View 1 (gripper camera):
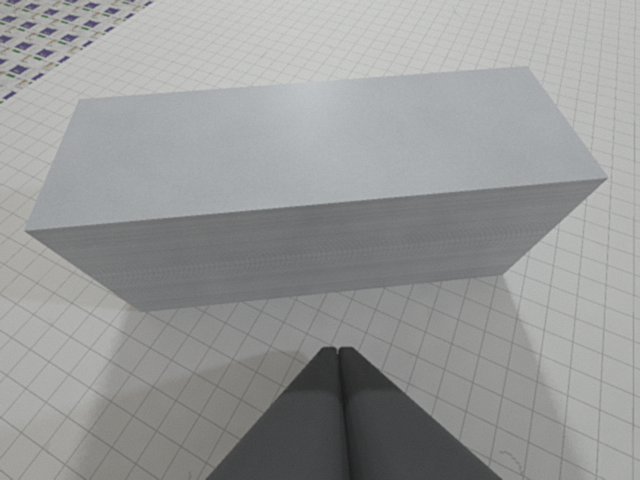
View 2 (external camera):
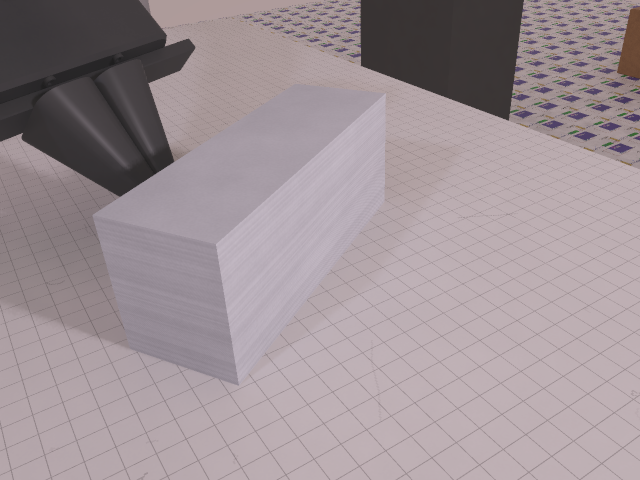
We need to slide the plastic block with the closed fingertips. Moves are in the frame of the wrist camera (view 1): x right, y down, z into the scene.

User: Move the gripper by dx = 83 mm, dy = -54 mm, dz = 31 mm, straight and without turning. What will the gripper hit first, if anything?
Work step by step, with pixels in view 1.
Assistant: Path of the gripper's tip: (337, 353) to (550, 186)
Height above the table: 11 mm to 11 mm
After 42 mm, a finger hits the plastic block at (429, 268).
Answer: The plastic block

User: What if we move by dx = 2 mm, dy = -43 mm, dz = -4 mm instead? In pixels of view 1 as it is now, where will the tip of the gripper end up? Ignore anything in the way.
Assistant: (346, 204)

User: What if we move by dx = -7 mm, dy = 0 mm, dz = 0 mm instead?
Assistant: (314, 353)

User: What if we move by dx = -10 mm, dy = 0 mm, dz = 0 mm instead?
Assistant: (304, 353)

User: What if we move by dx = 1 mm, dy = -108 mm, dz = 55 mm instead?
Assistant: (333, 74)

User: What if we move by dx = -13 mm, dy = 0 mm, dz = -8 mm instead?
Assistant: (291, 365)

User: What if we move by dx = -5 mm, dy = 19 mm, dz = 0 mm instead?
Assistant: (321, 420)
